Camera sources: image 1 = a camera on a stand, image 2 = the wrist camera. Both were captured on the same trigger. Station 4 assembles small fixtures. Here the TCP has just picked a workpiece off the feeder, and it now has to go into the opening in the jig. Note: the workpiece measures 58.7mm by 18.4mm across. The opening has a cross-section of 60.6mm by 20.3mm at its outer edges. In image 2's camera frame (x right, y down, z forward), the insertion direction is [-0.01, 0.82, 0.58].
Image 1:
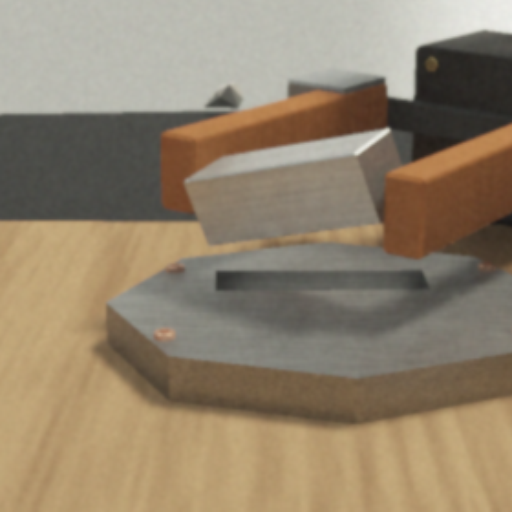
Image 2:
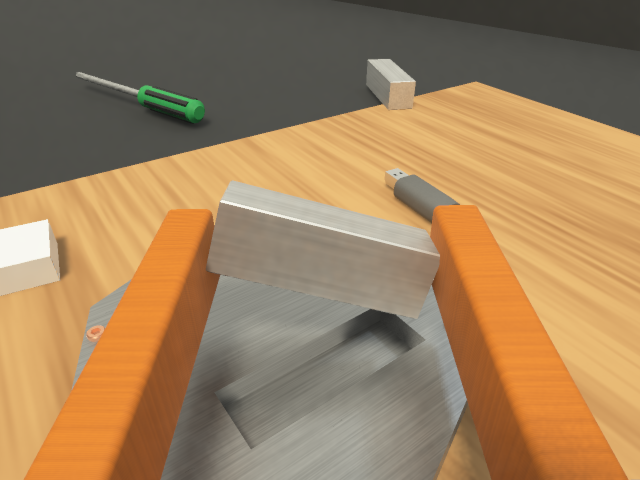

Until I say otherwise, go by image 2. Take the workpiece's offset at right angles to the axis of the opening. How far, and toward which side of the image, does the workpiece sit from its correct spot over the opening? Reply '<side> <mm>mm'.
left 4mm
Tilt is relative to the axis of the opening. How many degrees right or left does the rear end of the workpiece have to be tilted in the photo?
15° left.
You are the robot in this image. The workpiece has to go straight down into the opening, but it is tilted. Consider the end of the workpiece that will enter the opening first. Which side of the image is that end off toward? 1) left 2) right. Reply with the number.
1
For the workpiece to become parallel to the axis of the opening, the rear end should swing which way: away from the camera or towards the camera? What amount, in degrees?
towards, 13°
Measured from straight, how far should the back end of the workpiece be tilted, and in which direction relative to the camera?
13°, toward the camera
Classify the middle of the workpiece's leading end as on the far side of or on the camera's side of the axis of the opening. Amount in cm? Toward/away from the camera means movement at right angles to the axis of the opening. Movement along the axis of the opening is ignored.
far side, 1.3 cm
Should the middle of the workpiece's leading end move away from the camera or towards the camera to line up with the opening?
towards
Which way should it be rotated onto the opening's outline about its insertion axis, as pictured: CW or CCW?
CCW
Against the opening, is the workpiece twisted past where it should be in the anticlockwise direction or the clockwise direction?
clockwise
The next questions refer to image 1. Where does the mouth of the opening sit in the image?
[322, 280]
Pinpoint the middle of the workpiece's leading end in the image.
[309, 222]
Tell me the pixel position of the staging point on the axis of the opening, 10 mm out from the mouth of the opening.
[322, 246]
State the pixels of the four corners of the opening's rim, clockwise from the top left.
[216, 271], [422, 270], [430, 289], [214, 291]
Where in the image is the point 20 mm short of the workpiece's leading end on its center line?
[285, 155]
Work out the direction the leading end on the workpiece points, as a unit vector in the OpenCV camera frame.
[0.28, 0.90, 0.32]
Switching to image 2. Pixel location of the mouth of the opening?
[326, 364]
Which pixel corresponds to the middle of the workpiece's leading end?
[313, 280]
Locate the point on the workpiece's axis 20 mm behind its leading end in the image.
[333, 217]
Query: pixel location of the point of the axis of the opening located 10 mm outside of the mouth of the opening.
[327, 340]
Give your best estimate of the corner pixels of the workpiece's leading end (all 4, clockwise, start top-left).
[218, 244], [403, 288], [414, 318], [207, 271]
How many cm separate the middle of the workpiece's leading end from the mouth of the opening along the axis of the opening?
2.1 cm
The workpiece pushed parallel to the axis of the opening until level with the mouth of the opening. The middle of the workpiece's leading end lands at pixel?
[314, 331]
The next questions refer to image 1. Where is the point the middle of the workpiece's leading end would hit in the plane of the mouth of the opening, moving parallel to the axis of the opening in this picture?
[308, 293]
